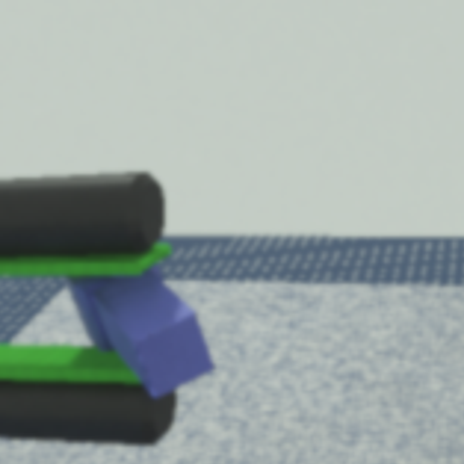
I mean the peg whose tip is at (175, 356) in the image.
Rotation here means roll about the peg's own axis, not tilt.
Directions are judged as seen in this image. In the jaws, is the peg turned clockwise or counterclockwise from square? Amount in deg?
18° counterclockwise

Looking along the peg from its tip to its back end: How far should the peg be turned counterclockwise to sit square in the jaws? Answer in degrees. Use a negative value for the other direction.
-18

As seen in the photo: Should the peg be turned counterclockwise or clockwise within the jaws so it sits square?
Clockwise
